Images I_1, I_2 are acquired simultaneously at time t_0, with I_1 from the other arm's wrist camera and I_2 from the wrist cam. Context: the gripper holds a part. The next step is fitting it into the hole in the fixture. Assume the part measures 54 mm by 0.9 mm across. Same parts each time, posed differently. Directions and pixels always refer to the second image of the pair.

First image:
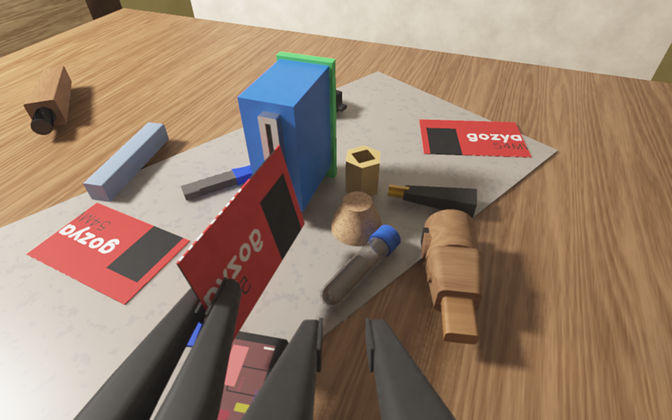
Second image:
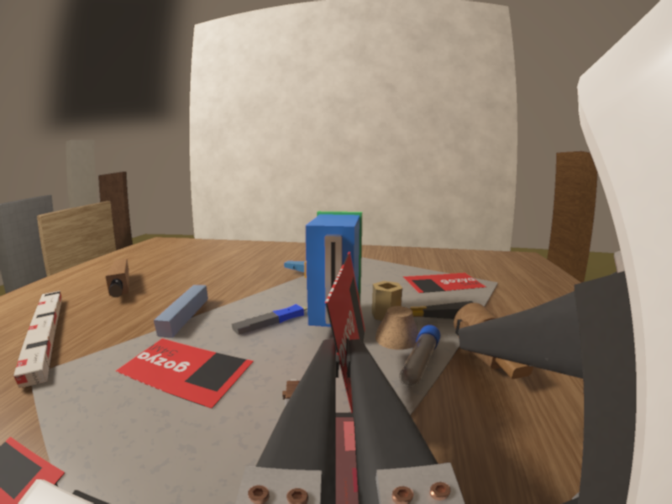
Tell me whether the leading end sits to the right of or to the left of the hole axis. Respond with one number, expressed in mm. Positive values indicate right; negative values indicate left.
17.3
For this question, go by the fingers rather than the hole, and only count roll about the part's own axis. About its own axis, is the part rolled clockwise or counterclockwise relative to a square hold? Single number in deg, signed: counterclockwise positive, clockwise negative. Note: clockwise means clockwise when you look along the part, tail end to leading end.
12
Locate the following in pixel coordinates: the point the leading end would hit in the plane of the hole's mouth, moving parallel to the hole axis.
[358, 285]

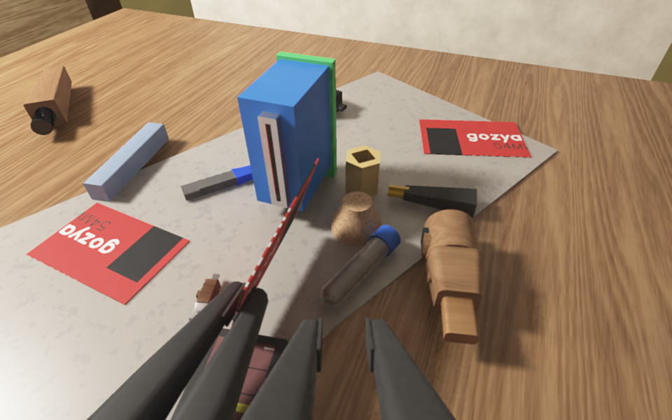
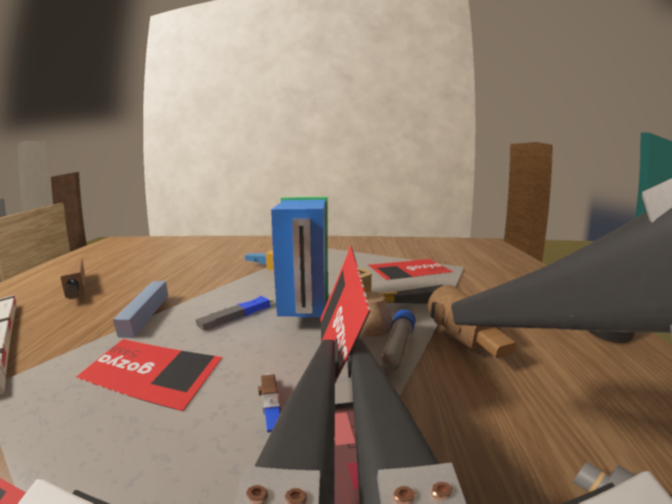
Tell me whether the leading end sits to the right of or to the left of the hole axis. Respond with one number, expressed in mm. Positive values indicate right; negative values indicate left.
22.6
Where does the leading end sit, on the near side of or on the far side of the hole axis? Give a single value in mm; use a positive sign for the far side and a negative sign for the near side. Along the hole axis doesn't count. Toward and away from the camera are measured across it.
5.9
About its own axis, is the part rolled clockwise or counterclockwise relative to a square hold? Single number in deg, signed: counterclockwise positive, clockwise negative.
-21
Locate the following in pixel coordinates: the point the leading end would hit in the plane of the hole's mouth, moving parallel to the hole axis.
[335, 281]

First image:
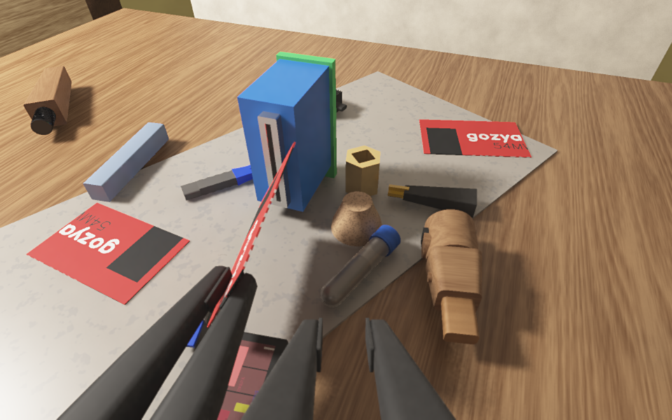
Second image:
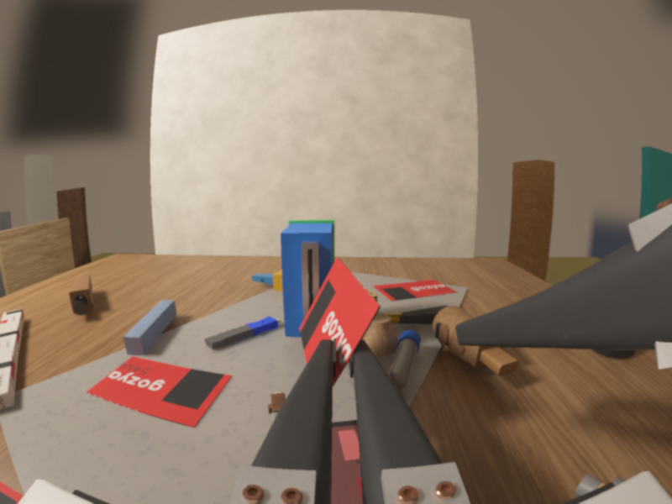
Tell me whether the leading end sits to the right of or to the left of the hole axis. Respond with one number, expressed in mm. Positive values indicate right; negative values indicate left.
5.4
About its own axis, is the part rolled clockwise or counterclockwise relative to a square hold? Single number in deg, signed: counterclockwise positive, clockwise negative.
-28
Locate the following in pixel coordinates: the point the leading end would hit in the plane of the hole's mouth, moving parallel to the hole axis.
[318, 290]

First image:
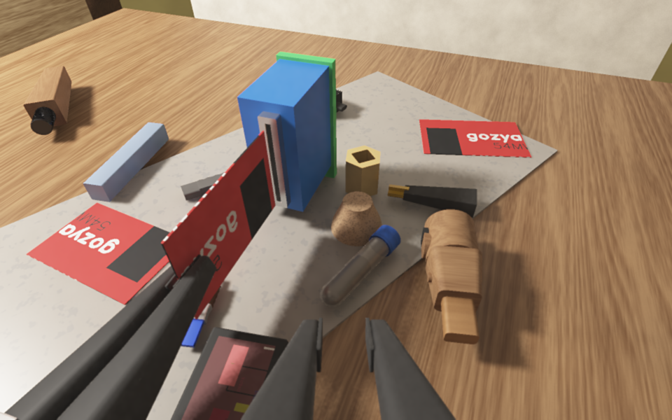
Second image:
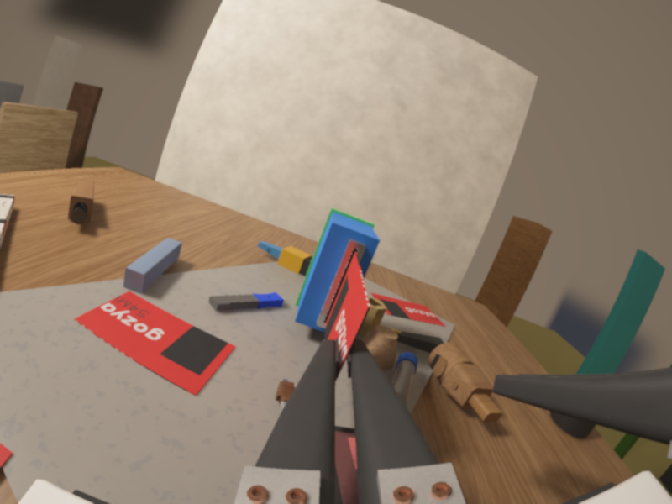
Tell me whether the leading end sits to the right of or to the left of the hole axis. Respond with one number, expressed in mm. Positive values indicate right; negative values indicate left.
0.1
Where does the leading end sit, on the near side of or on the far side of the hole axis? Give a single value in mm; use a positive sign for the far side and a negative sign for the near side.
-0.2
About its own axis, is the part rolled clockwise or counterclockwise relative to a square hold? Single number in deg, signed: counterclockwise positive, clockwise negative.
-21
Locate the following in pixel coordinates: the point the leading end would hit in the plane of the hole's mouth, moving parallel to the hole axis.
[340, 287]

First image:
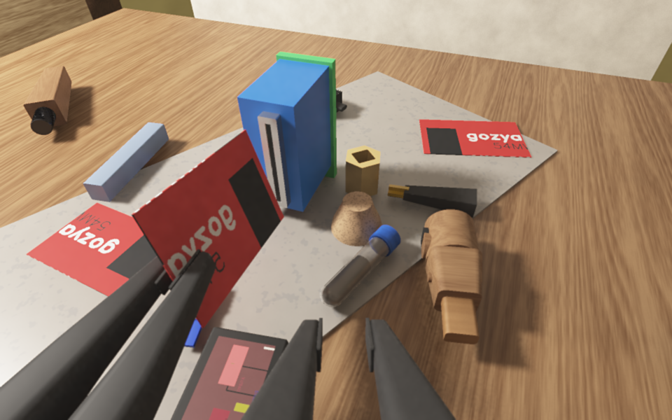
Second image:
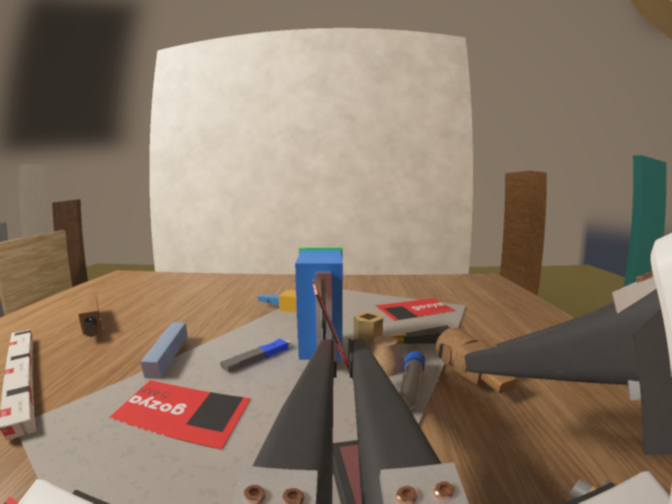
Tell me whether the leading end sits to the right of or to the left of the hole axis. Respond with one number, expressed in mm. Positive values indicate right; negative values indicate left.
3.5
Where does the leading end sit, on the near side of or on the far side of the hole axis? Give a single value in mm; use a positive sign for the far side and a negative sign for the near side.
-5.9
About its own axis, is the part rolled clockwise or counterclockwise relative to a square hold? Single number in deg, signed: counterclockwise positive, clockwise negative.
23
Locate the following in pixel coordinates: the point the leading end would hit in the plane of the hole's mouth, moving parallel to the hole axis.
[328, 309]

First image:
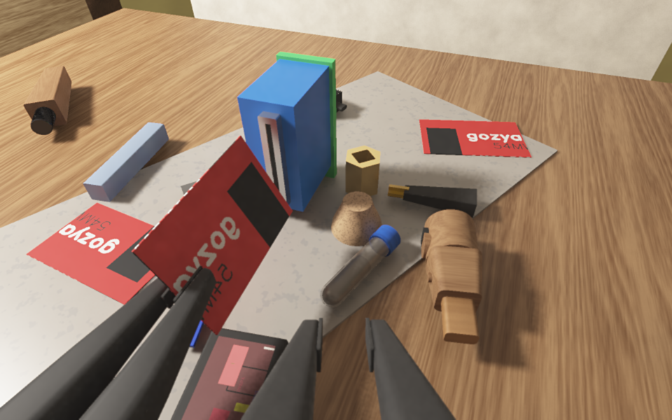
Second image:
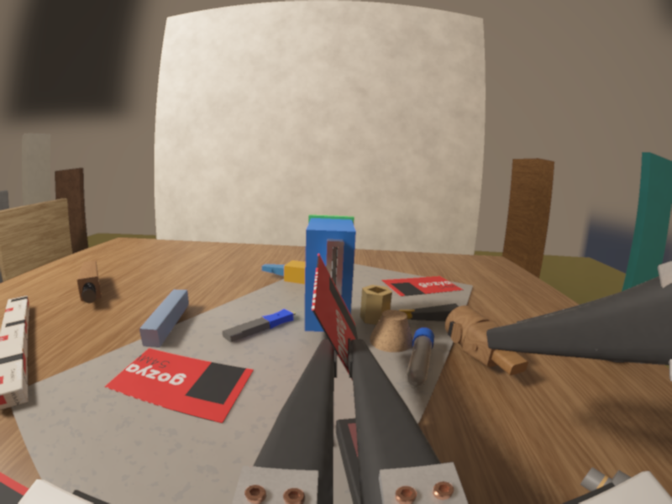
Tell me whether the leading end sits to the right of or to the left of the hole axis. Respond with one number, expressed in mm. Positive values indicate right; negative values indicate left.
2.4
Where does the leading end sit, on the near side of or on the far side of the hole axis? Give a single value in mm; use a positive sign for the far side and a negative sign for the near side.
-2.2
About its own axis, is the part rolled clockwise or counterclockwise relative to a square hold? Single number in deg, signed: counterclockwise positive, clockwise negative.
26
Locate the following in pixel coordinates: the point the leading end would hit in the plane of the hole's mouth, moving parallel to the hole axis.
[337, 284]
